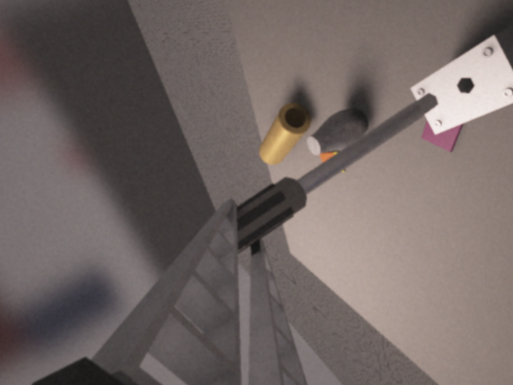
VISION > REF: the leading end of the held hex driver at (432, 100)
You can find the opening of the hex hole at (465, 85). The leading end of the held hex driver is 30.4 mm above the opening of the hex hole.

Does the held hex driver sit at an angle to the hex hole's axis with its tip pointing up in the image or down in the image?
Up

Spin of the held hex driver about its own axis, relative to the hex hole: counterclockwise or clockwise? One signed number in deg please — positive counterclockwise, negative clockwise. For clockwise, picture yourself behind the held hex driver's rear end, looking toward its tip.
-19

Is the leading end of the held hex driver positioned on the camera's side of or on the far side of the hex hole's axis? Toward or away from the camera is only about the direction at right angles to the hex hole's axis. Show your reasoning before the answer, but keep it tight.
Tip at (432, 100), hex hole at (465, 85)
Gap along the axis ≈ 30.4 mm
Pushed straight in, it lands at (470, 77)
Its miss has a component of 8.6 px towards the camera
Scale that way ≈ 1.97 px/mm
Offset = 8.6 / 1.97 = 4.4 mm
So: Camera's side

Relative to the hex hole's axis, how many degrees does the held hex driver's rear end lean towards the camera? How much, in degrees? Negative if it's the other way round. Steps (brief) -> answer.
Tip at (432, 100)
50 mm back along its center line: (351, 154)
If it were straight, that would be at (359, 142)
The difference has a component of 15.2 px away from the camera
At about 1.35 px/mm, that's 15.2 / 1.35 = 11.3 mm
Its rear end leans asin(11.3 / 50) = 13° that way, so its tip points towards the camera
So: -13

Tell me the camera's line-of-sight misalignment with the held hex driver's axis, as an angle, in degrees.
53°
